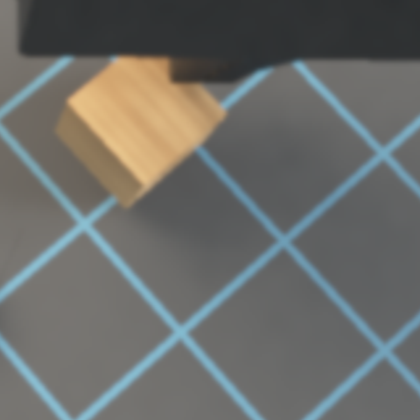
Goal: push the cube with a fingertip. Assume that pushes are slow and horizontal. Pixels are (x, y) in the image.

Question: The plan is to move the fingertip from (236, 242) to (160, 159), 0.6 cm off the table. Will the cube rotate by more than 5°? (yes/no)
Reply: no
